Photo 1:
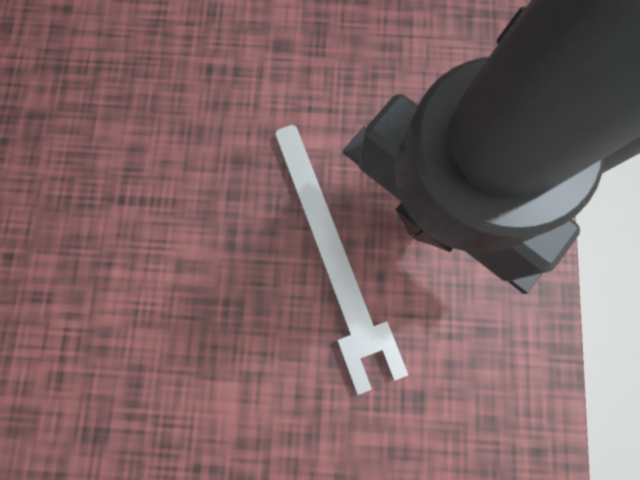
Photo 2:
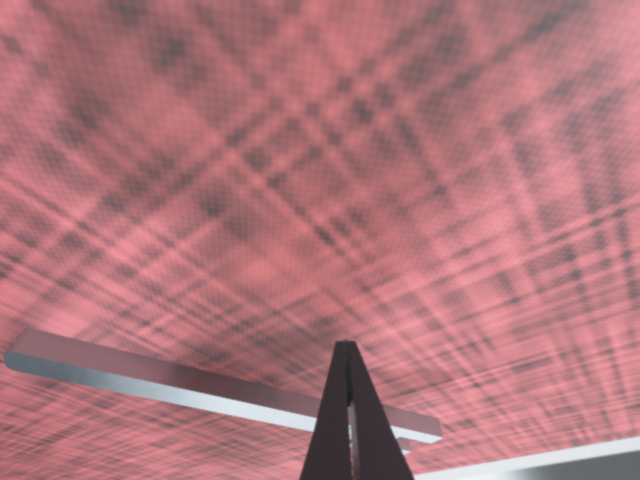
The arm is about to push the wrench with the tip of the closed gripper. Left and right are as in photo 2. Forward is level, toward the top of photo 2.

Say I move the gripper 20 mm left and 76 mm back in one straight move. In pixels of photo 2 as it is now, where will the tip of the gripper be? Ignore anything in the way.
[299, 423]

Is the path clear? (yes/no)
no
